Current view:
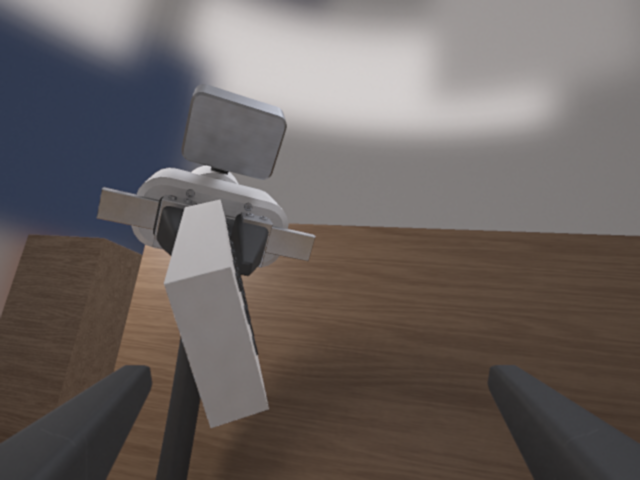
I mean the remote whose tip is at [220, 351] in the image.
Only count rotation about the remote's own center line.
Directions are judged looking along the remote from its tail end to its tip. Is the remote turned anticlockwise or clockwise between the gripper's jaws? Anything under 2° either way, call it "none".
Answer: Clockwise
